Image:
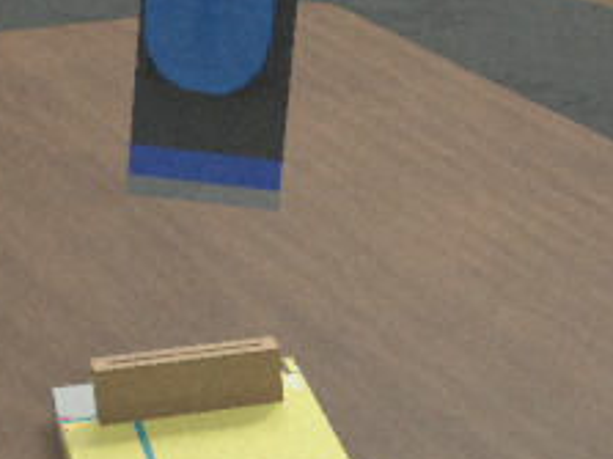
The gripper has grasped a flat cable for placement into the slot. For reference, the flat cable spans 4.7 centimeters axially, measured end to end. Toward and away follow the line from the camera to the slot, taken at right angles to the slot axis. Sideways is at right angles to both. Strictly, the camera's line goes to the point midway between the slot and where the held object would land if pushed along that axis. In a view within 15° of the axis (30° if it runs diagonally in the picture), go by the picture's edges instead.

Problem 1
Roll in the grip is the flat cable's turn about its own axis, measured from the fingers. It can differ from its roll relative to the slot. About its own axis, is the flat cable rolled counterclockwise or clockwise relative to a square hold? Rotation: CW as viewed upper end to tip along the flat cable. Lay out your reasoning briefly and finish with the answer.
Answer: Across its tip, its midline runs from [130, 194] to [273, 210]
Square in the fingers, that would run from [133, 191] to [271, 213]
So it's rolled about 11° counterclockwise
Final answer: Counterclockwise
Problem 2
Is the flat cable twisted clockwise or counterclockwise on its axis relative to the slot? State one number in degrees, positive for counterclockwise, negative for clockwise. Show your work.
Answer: Across its tip, its midline runs from [130, 194] to [273, 210]
Matched to the slot, that would run from [130, 198] to [272, 206]
So it's rolled about 13° clockwise
Final answer: -13
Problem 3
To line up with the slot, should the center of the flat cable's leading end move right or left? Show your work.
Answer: Tip at [202, 202], slot at [185, 353]
Gap along the axis ≈ 29.9 mm
Pushed straight in, it lands at [216, 345]
Its miss has a component of 31.2 px right
Scale that way ≈ 5.34 px/mm
Offset = 31.2 / 5.34 = 5.8 mm
Final answer: Left
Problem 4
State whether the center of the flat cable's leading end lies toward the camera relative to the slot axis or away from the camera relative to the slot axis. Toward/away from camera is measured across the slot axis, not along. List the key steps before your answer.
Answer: Tip at [202, 202], slot at [185, 353]
Gap along the axis ≈ 29.9 mm
Pushed straight in, it lands at [216, 345]
Its miss has a component of 5.4 px away from the camera
Scale that way ≈ 1.76 px/mm
Offset = 5.4 / 1.76 = 3.1 mm
Final answer: Away
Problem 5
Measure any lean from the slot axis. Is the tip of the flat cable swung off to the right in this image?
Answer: No.
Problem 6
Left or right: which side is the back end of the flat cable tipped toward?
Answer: Right
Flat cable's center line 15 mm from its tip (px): [209, 127]
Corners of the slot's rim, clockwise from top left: [108, 361], [259, 343], [260, 344], [109, 363]
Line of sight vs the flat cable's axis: 75°
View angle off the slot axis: 70°
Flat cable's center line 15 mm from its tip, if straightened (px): [195, 128]
